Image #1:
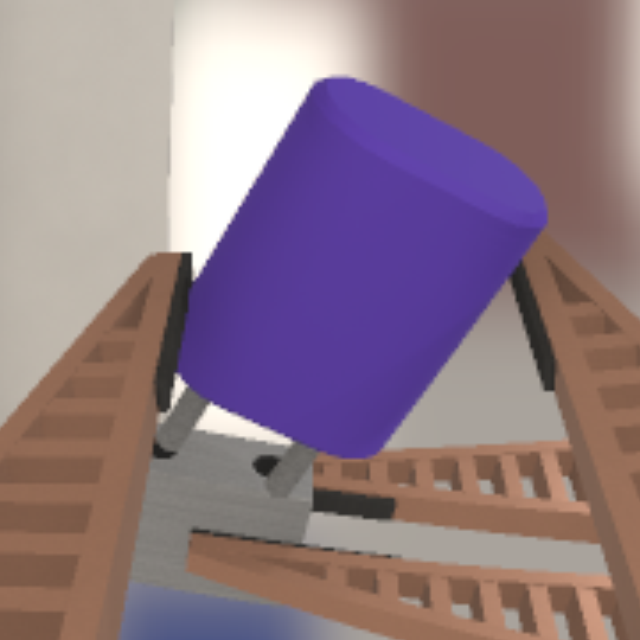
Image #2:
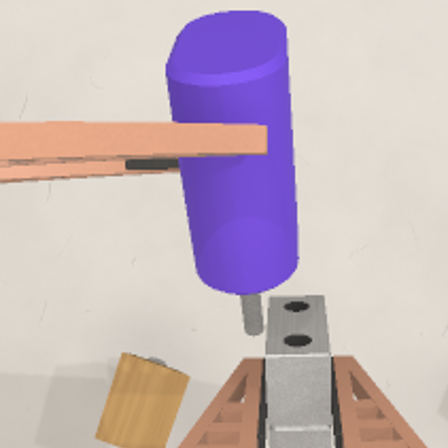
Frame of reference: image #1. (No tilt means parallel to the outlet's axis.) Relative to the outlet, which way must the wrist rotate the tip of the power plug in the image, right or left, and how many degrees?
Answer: Right, 17 degrees
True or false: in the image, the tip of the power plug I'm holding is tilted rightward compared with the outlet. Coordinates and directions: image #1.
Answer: False
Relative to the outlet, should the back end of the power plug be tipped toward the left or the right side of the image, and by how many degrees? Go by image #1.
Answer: Toward the left side, 17 degrees
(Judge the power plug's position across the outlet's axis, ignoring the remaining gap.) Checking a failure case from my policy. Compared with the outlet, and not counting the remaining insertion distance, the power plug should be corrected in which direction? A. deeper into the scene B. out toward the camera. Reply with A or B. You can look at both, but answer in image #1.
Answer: A
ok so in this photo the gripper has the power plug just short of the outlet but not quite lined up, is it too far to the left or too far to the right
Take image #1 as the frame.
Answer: too far to the right
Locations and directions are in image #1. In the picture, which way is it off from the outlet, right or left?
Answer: right
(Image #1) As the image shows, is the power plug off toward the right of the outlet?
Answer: Yes
